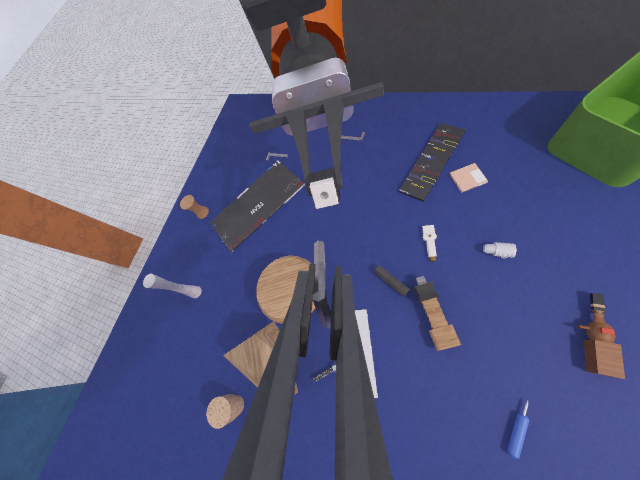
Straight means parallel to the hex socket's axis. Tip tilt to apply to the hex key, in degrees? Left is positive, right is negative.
-2.3°
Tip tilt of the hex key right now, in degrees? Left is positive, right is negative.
+2.3°
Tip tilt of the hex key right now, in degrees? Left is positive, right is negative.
+2.3°
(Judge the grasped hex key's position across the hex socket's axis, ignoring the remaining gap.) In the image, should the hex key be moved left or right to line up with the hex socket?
Right
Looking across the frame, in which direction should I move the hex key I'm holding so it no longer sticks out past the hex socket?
To the right.
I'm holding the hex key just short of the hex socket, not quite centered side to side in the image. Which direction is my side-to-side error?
Leftward.
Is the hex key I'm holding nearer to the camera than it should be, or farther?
It's farther than it should be.
